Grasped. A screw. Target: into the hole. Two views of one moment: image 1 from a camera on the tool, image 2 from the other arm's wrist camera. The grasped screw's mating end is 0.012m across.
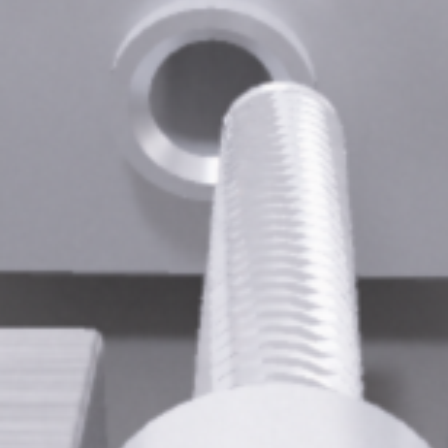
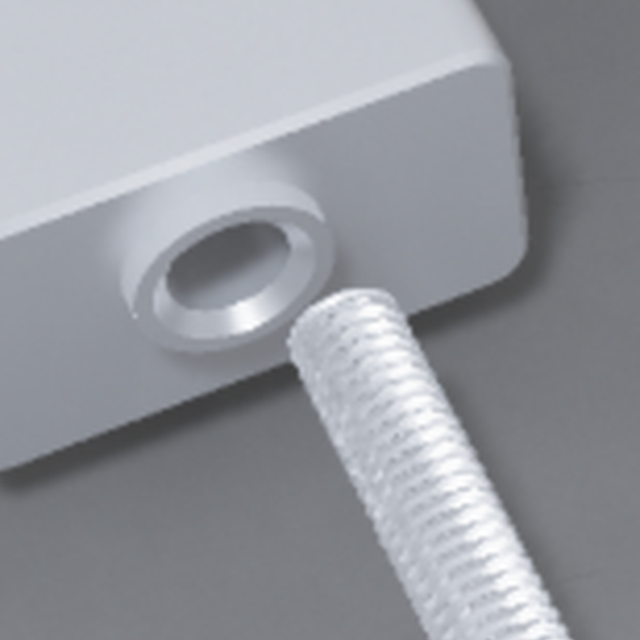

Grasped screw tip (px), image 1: (282, 136)
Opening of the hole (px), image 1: (212, 107)
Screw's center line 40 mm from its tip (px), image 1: (279, 362)
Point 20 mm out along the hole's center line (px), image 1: (201, 193)
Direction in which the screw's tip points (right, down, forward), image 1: [-0.05, -0.45, 0.89]
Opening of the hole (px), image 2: (235, 280)
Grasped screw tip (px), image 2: (341, 325)
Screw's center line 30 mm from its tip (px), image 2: (459, 557)
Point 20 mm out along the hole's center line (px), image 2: (307, 428)
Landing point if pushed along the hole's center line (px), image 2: (300, 243)
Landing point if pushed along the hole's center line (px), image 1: (283, 91)
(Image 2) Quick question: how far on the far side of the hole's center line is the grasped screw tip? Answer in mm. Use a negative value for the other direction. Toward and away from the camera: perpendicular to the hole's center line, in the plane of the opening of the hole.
-0.9
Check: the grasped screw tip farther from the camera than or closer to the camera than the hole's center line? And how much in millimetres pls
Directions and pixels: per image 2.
Closer, 0.9 mm
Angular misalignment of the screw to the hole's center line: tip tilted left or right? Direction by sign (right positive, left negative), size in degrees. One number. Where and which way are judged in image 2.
0.0
